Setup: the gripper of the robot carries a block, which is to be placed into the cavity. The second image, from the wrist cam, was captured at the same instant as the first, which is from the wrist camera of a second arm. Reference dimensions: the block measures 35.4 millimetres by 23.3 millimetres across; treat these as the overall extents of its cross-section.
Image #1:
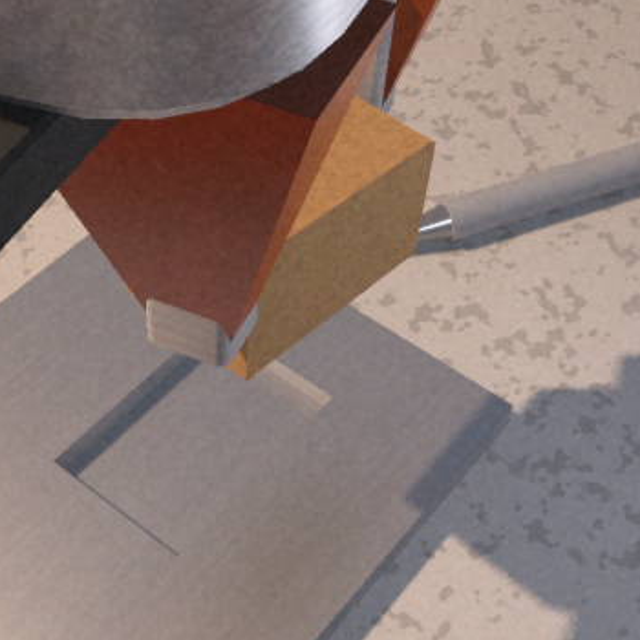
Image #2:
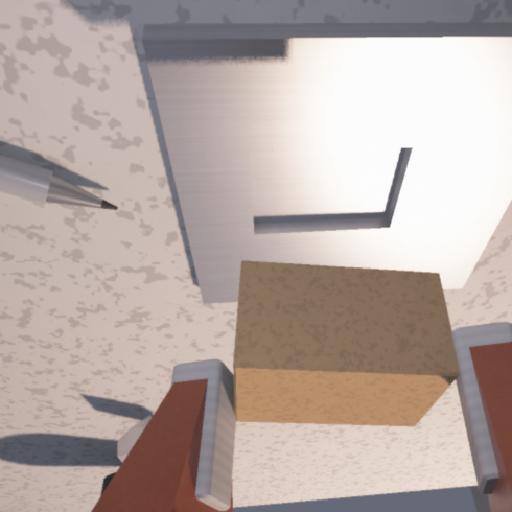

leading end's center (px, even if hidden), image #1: (274, 272)
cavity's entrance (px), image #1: (196, 428)
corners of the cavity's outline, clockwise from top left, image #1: (53, 461), (212, 318), (332, 397), (177, 556)
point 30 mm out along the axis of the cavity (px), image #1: (181, 321)
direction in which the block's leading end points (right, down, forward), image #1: [-0.08, 0.65, 0.76]
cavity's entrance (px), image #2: (327, 194)
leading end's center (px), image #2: (331, 302)
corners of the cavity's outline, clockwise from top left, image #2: (249, 151), (413, 147), (390, 228), (254, 234)
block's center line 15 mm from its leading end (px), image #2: (335, 371)
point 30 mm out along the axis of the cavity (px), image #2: (343, 280)
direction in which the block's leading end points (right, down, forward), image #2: [-0.01, -0.83, 0.55]
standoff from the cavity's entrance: 46 mm
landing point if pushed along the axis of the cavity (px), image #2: (306, 152)
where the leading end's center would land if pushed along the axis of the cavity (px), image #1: (279, 446)
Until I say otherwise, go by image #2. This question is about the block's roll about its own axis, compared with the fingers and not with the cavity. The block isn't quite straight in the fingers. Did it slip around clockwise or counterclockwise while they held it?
It slipped around clockwise, 20 degrees.
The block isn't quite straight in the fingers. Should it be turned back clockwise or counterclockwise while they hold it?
It should be turned back counterclockwise, 20 degrees.
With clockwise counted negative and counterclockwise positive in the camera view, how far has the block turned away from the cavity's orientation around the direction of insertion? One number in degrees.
-4°
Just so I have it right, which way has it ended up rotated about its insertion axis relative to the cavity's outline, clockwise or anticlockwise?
Clockwise
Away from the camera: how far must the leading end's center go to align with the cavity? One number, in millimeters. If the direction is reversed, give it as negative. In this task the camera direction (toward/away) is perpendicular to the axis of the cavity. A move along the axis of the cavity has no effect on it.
15
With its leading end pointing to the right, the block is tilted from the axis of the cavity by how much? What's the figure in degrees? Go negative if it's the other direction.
5
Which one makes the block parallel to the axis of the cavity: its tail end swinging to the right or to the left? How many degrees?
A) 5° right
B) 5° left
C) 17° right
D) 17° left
A
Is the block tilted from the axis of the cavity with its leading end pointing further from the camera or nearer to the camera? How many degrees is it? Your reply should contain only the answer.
1° further
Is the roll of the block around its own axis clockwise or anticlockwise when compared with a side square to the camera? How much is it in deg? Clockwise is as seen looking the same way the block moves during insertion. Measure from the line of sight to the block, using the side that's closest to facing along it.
11° clockwise
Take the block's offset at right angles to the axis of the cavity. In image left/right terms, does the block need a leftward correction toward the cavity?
No
